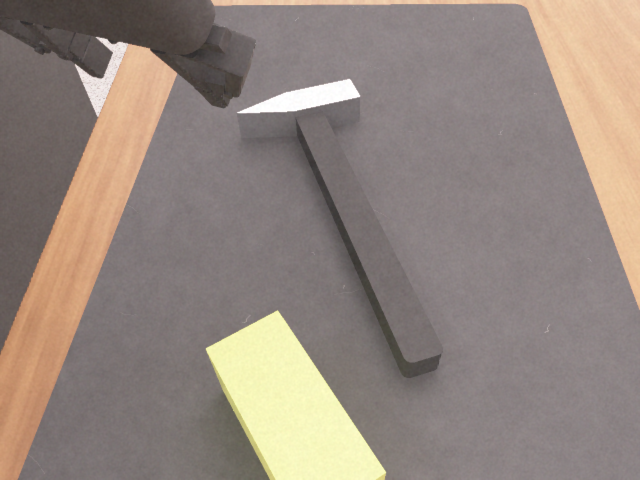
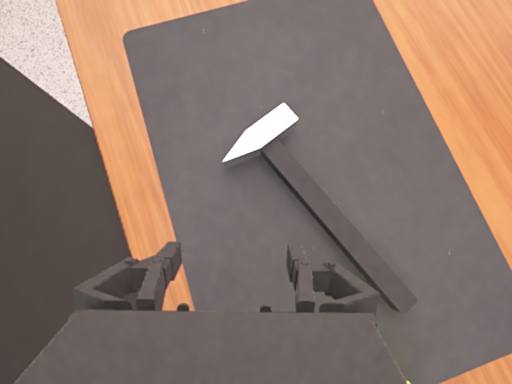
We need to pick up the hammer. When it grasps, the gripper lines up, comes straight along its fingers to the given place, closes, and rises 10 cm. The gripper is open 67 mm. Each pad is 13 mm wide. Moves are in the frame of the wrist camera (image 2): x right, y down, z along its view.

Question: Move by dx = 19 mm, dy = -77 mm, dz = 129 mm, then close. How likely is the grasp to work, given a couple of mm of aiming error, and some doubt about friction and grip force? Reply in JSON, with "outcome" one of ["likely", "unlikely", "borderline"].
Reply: {"outcome": "unlikely"}
